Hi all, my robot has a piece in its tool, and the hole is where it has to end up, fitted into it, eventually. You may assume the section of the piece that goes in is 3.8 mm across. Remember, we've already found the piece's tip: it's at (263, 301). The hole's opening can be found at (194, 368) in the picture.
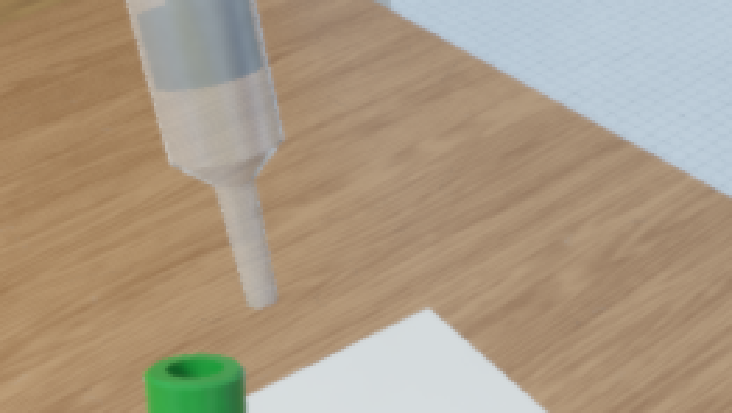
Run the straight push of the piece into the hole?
Not yet. Tilt the piece's back end 11° to the right and 5° further from the camera, pivoting on its tip. Move the piece 7.1 mm to the left and 0.7 mm nearer to the camera. Then slide it straight in.
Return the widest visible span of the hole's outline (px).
59
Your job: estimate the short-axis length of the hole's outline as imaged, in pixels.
19
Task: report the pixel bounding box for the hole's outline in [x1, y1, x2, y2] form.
[165, 358, 223, 378]
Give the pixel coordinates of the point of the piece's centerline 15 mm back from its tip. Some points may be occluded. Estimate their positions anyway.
(227, 150)
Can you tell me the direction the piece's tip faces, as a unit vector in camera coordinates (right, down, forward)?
[0.18, 0.85, 0.50]
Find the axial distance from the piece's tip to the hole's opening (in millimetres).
6.4
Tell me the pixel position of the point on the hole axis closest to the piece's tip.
(190, 306)
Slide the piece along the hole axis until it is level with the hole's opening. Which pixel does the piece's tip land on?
(265, 362)
